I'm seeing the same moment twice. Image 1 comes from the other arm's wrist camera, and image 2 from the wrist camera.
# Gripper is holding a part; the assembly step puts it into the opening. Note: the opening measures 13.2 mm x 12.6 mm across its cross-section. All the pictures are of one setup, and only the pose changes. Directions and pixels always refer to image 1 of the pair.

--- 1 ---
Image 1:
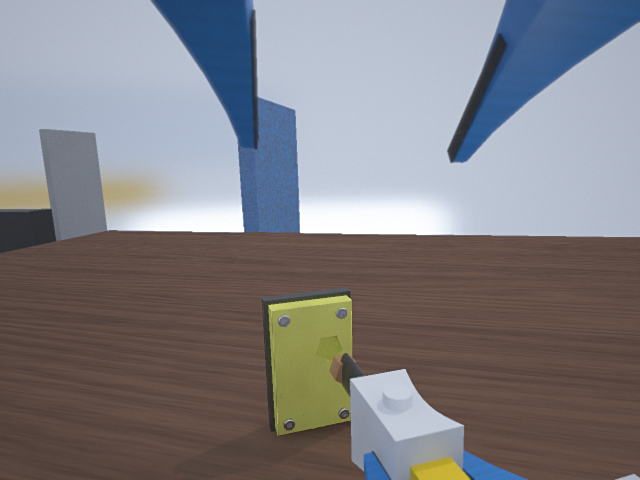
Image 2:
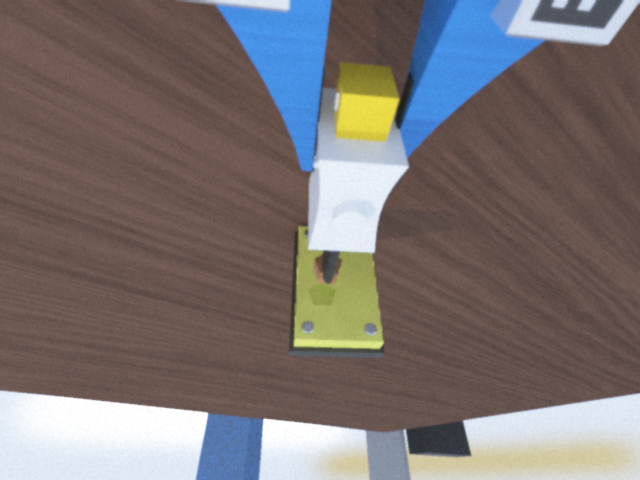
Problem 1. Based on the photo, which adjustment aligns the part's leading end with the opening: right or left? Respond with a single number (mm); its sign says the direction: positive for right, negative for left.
0.0
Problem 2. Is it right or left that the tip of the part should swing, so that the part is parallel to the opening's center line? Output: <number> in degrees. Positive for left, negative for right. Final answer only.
0
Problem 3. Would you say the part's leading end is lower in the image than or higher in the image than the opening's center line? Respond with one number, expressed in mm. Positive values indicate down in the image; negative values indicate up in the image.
0.0
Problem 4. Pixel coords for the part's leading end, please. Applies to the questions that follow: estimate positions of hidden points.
(341, 364)
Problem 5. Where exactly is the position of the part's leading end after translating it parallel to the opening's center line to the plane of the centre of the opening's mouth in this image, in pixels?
(329, 348)
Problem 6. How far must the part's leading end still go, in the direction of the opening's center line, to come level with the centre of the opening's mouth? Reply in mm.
17.5 mm

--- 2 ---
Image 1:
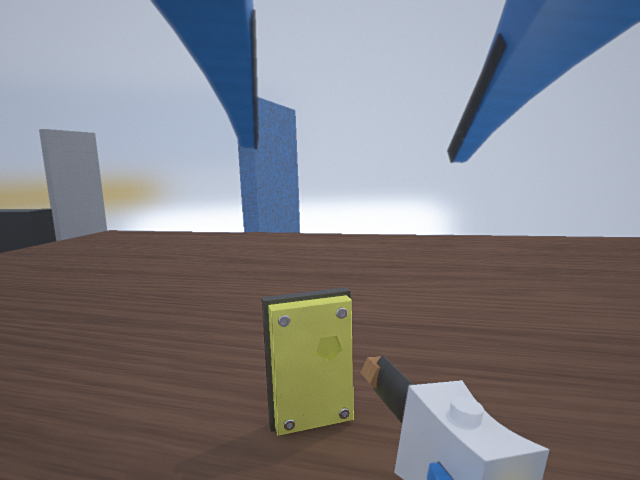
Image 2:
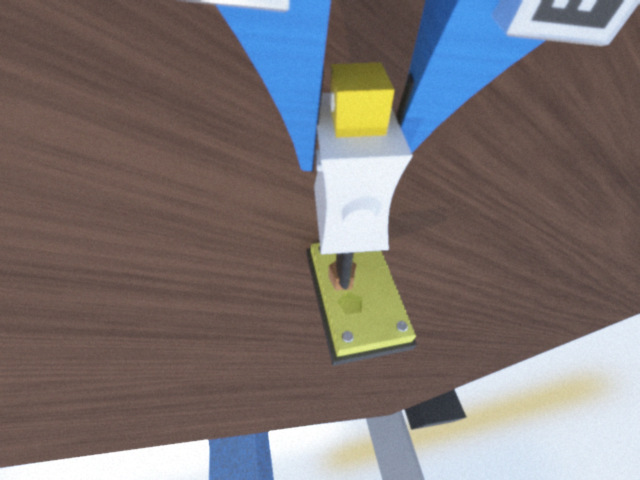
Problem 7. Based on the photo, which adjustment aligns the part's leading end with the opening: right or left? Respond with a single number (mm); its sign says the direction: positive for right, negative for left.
-9.1
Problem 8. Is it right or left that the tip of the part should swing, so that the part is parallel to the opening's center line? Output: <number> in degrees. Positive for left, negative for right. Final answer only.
-4
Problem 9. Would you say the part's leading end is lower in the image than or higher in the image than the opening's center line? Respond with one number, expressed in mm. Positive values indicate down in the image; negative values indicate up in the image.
-3.7
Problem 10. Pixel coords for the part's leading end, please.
(373, 367)
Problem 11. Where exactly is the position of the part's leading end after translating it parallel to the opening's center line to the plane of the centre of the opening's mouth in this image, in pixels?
(347, 338)
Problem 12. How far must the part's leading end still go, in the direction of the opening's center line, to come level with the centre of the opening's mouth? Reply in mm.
30.4 mm

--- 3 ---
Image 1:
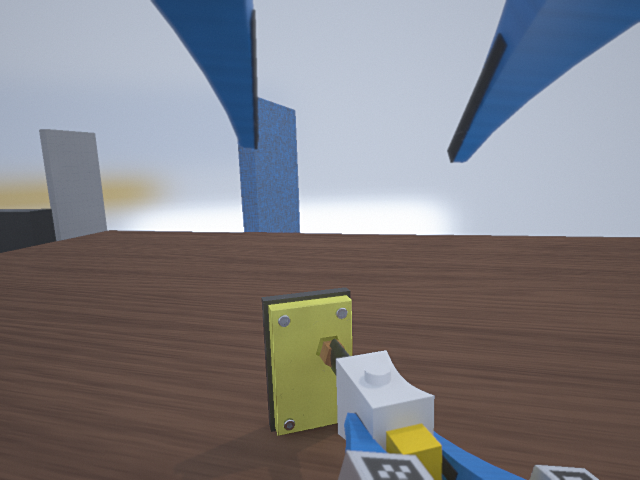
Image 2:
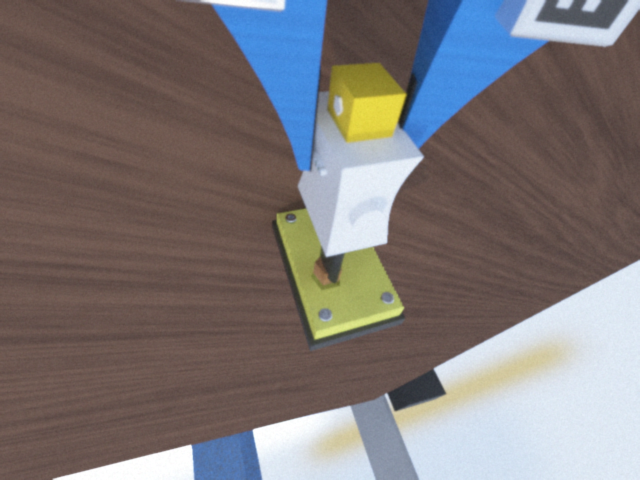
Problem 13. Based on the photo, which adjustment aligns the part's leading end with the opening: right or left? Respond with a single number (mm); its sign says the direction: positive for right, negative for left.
0.0
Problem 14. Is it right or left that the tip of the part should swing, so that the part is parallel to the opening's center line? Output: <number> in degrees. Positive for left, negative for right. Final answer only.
0
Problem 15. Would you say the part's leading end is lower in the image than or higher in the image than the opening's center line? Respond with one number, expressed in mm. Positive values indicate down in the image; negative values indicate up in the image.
-0.1
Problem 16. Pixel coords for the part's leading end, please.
(330, 349)
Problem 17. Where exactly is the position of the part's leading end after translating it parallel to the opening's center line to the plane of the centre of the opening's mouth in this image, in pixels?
(329, 347)
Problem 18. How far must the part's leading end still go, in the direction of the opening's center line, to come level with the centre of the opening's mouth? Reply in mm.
2.3 mm

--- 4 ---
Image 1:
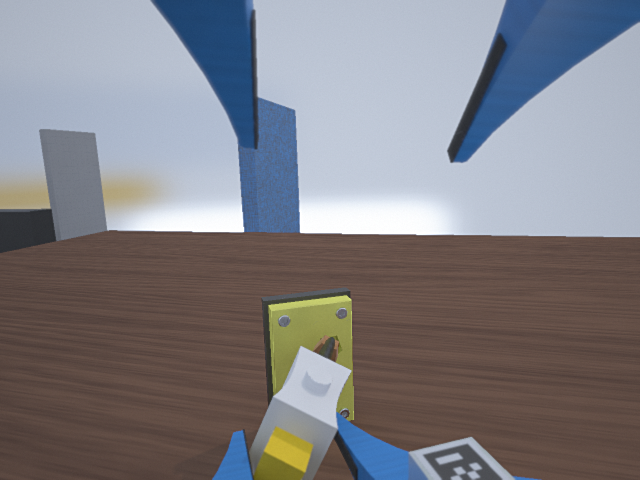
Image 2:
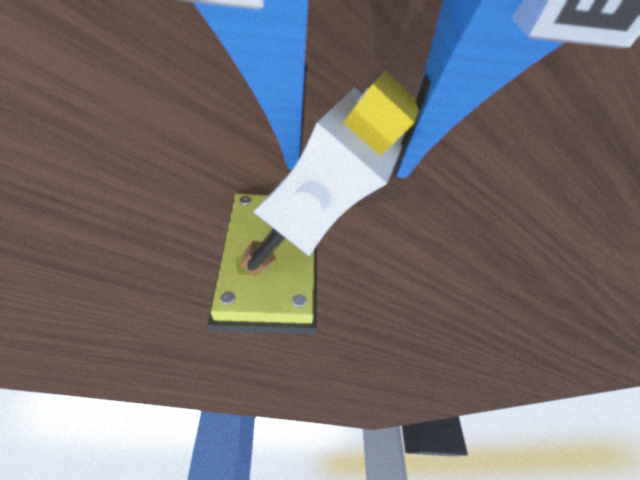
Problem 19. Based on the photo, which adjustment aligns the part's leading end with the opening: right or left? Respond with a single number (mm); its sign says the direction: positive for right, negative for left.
1.9
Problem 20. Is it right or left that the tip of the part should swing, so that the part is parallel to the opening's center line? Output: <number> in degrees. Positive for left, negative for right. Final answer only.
27
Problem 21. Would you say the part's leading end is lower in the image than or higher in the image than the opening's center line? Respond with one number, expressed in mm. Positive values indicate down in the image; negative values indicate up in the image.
-3.1
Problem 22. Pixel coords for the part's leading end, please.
(328, 346)
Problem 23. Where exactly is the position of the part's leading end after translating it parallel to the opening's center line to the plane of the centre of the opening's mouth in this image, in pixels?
(325, 342)
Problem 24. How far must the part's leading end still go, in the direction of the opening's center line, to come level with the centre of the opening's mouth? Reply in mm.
5.0 mm
